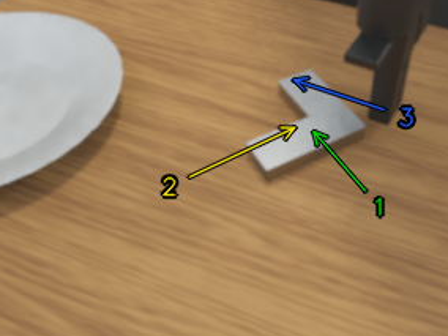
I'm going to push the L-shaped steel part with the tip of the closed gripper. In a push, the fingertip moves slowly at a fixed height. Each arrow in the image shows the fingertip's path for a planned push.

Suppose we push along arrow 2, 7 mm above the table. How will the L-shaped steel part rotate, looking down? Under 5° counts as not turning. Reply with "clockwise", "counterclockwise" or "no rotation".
no rotation
